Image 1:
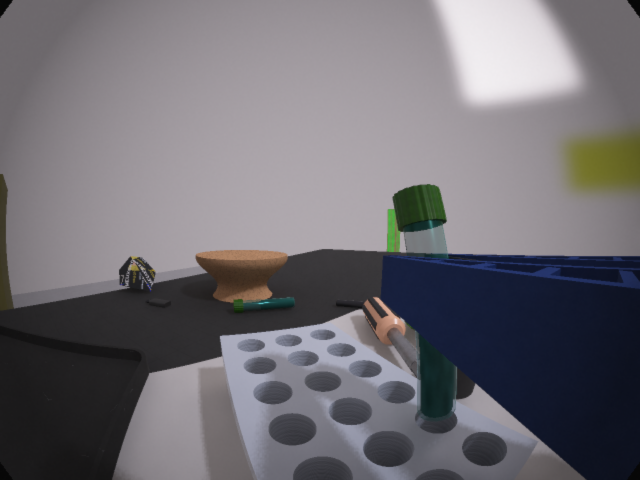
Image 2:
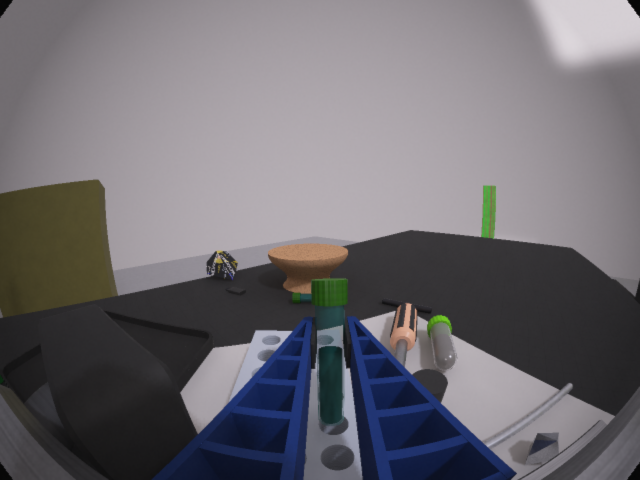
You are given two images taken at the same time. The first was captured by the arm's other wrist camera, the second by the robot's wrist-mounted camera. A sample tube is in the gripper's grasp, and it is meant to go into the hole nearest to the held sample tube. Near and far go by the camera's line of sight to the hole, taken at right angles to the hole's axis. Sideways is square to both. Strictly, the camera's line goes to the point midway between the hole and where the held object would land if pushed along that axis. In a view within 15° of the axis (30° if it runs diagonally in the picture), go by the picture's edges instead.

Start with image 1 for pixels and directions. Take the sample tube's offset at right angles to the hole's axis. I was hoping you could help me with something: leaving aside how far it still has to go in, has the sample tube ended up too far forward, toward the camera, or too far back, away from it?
forward
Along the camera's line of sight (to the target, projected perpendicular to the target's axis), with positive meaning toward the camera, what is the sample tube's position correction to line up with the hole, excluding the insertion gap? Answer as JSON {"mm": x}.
{"mm": -1.0}
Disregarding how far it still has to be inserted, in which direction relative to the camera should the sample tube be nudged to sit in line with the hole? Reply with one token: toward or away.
away
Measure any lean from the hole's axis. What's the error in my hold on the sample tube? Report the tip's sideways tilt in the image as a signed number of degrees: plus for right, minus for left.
13°
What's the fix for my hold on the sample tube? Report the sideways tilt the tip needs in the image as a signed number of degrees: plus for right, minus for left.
-13°
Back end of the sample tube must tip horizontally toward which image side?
Right
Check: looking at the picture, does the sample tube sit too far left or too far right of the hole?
Too far left
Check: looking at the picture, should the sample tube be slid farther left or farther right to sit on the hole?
Farther right
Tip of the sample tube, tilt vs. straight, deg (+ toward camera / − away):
8°
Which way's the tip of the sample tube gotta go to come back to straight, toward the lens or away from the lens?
Away
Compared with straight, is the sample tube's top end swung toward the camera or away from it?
The top end is swung away from the camera.
